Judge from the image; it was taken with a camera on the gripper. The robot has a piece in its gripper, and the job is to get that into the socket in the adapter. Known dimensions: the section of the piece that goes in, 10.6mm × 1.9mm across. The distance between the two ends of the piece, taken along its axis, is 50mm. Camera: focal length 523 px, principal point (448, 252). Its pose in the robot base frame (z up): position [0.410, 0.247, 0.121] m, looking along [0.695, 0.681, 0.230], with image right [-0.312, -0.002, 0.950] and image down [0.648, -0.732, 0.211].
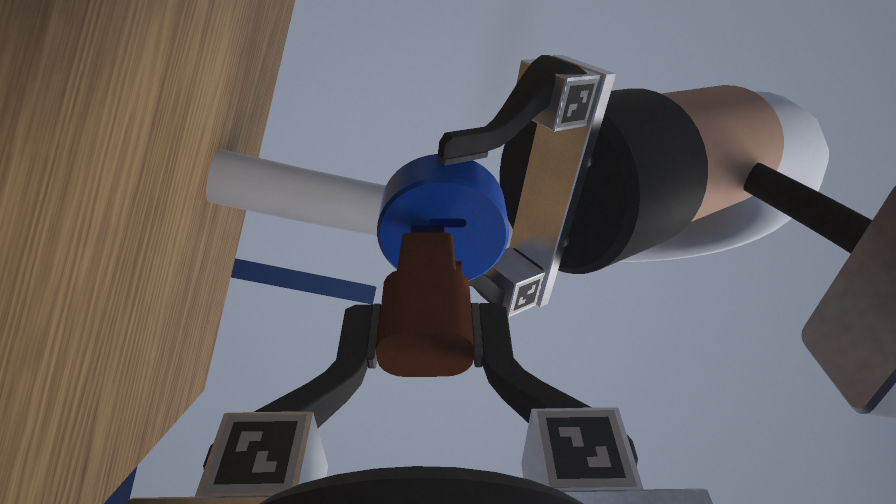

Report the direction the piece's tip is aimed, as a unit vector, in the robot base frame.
[0.12, 0.99, 0.02]
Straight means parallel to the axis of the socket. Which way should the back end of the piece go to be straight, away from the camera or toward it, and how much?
Toward the camera, 2 degrees.
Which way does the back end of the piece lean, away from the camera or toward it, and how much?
Away from the camera, 2 degrees.
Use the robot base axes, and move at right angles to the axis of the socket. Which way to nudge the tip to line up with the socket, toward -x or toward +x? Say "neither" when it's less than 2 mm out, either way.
-x
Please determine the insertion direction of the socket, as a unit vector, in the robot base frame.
[0.15, 0.99, 0.04]
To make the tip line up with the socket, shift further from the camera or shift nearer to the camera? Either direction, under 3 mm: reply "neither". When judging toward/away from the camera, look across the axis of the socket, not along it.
neither
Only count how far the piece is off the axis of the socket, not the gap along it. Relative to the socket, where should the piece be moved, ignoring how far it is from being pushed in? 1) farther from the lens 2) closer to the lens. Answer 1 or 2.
2
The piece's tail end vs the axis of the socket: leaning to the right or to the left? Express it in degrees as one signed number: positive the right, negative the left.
1
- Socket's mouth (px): (447, 223)
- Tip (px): (427, 227)
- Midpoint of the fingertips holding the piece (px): (426, 307)
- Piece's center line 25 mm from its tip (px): (426, 282)
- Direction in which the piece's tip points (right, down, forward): [-0.02, -0.64, 0.77]
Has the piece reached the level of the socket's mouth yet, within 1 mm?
Yes
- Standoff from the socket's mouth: 0.2 mm
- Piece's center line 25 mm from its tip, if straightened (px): (425, 280)
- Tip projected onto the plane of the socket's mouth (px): (427, 227)
